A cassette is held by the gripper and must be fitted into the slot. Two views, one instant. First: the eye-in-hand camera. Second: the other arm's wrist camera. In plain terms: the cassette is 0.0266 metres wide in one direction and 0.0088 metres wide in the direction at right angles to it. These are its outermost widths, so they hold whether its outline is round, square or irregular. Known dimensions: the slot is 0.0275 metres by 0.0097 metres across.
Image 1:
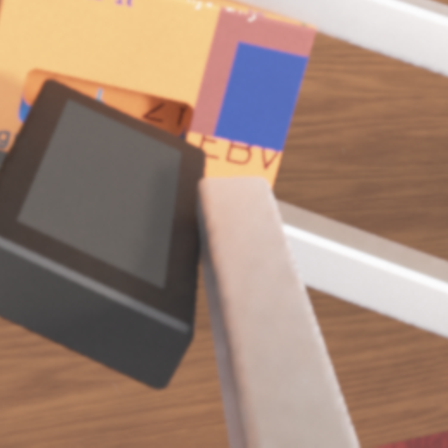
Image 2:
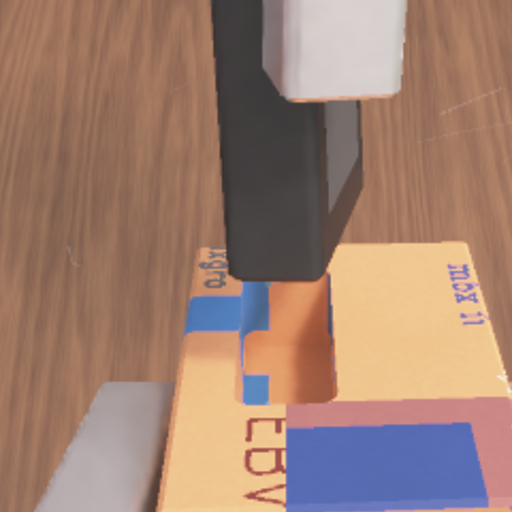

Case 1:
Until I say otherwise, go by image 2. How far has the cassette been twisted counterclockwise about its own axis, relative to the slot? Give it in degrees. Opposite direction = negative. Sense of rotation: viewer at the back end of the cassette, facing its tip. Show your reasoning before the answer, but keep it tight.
Across its tip, its midline runs from (263, 229) to (340, 231)
Matched to the slot, that would run from (262, 232) to (341, 228)
So it's rolled about 11° clockwise
So: -11
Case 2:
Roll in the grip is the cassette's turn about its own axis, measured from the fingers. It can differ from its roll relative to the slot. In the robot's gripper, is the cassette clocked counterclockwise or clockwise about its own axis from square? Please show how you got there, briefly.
Across its tip, its midline runs from (263, 229) to (340, 231)
Square in the fingers, that would run from (263, 235) to (339, 225)
So it's rolled about 24° clockwise
So: Clockwise
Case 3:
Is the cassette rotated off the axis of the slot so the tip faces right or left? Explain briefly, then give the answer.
Tip at (301, 230)
10 mm back along its center line: (297, 132)
If it were straight, that would be at (300, 135)
The difference has a component of 3.2 px left
At about 10.48 px/mm, that's 3.2 / 10.48 = 0.3 mm
Its back end leans asin(0.3 / 10) = 2° that way, so its tip points right
So: Right
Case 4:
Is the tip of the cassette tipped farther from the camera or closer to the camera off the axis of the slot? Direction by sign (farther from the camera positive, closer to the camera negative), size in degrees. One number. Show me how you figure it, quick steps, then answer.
If it were straight, the cassette would be seen about 65° from end-on
It's seen about 69° from end-on
Its back end leans 69 - 65 = 4° farther from the camera, so its tip points closer to the camera
So: -4
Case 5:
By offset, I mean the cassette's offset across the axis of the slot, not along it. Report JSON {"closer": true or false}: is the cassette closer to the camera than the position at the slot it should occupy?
{"closer": true}
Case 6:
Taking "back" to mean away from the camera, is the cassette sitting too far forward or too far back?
too far forward
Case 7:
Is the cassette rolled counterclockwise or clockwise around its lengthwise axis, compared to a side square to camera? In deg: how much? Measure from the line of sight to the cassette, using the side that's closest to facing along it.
12° clockwise
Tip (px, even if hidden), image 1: (116, 136)
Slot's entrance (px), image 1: (105, 113)
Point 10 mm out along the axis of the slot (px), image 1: (102, 138)
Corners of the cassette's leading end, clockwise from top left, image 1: (48, 78), (205, 151), (183, 193), (28, 121)
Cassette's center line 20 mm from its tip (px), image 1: (98, 201)
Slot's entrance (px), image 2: (286, 329)
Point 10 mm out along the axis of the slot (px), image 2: (284, 241)
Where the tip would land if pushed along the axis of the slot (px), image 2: (303, 338)
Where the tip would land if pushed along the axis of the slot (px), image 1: (118, 105)
